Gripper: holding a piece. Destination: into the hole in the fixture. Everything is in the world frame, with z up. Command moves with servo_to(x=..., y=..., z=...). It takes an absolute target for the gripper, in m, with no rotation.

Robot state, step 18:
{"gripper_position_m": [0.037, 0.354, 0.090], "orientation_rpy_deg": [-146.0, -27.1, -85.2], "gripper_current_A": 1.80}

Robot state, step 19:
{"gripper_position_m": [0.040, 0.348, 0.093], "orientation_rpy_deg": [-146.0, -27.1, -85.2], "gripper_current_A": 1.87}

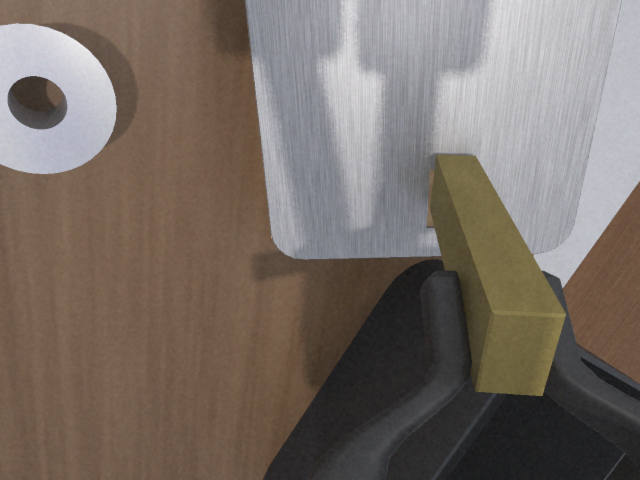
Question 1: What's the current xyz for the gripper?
[0.040, 0.348, 0.093]
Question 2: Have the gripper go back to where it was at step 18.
servo_to(x=0.037, y=0.354, z=0.090)
